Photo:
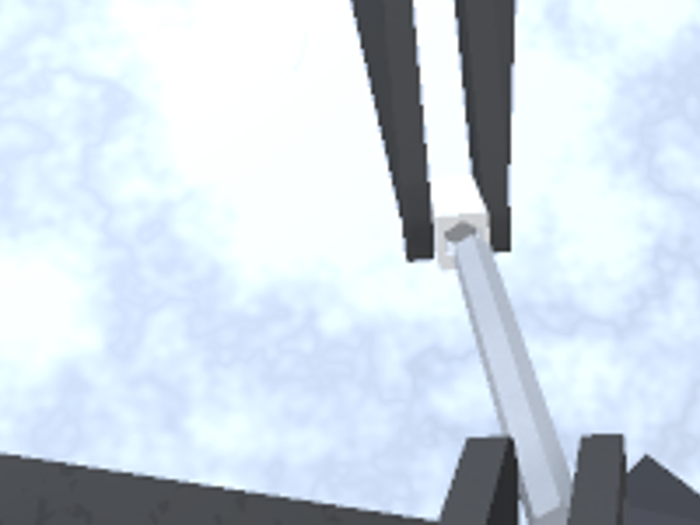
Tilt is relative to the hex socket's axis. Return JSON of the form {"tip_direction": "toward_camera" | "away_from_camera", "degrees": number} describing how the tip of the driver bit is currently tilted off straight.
{"tip_direction": "toward_camera", "degrees": 2}
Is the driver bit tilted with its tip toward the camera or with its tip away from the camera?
It's tilted 2° with its tip toward the camera.
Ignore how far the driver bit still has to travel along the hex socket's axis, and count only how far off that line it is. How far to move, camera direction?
2.9 mm away from the camera.
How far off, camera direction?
2.9 mm too close to the camera.
